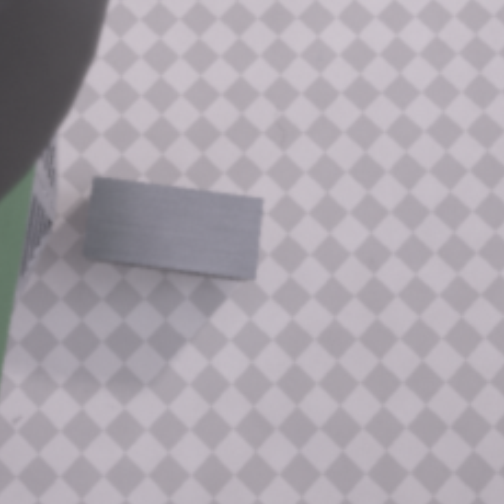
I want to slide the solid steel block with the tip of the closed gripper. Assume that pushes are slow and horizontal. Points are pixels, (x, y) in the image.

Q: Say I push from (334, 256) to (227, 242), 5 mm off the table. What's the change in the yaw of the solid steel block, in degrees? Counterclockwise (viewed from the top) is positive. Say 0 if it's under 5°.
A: 0
